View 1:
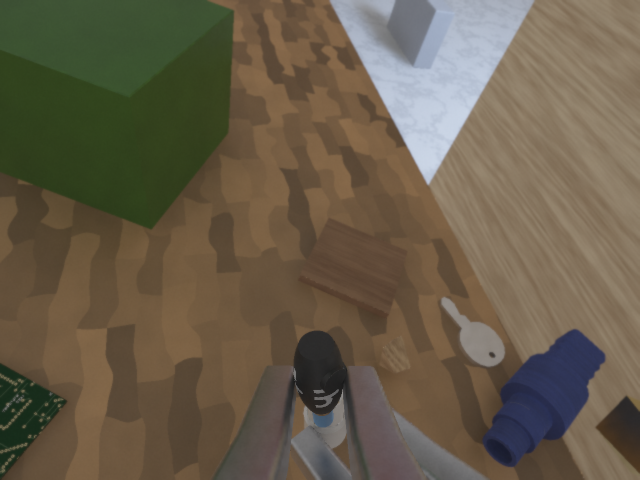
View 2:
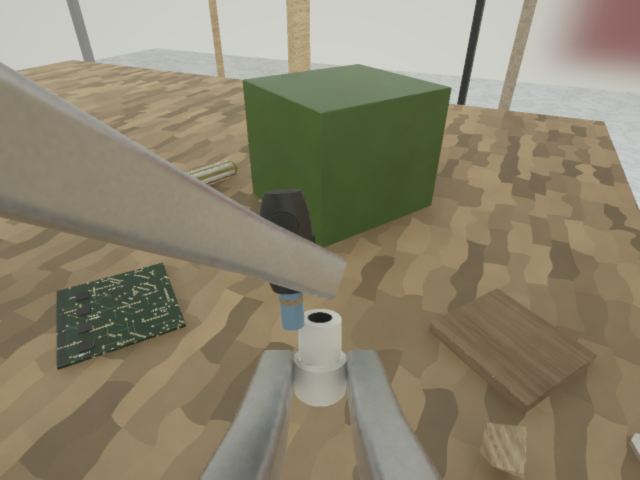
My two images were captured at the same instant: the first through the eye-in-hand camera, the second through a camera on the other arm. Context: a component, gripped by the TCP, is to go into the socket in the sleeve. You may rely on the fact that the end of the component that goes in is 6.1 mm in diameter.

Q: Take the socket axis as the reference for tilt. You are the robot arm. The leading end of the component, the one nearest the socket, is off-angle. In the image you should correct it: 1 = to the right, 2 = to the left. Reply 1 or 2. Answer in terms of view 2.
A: 2
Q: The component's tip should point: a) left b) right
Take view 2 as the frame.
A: a
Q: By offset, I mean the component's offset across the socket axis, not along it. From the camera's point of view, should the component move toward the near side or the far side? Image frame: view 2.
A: Toward the far side.
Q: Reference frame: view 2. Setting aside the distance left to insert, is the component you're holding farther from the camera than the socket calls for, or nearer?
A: Nearer
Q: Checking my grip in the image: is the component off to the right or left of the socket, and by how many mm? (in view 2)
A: Left, 7.2 mm
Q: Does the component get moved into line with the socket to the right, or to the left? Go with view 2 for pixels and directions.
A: right
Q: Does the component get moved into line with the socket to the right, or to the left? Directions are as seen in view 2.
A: right
